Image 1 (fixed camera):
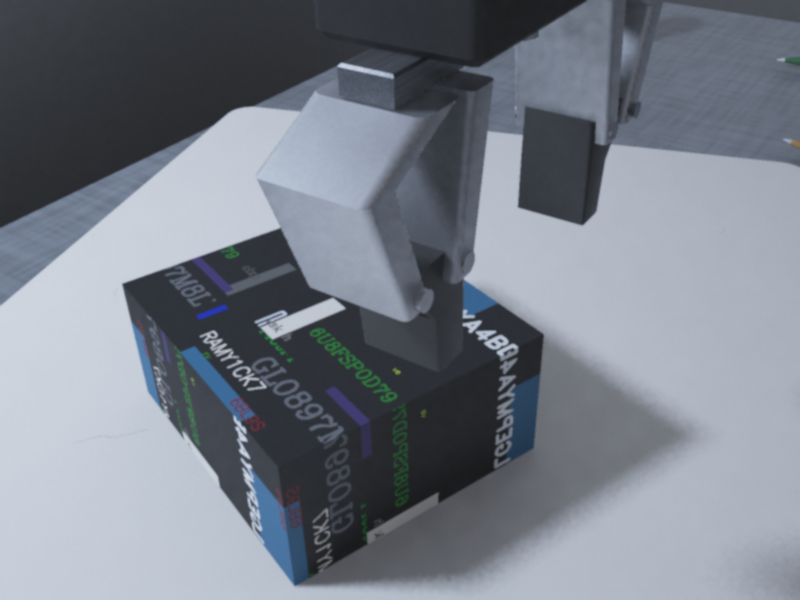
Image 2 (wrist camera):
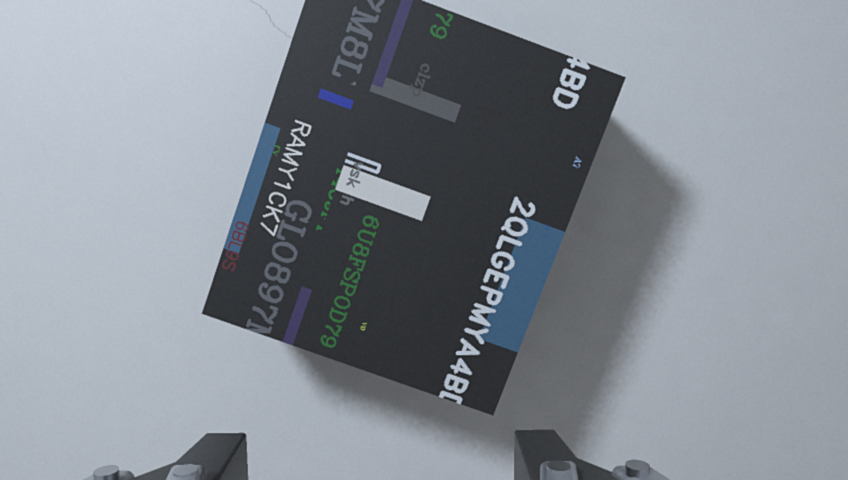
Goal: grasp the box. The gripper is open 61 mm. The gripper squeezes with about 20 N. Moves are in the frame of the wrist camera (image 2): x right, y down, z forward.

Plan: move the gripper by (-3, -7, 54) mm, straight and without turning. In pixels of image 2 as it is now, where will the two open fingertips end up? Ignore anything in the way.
(283, 388) and (481, 386)

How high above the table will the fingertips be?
28 mm

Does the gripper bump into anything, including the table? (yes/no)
yes
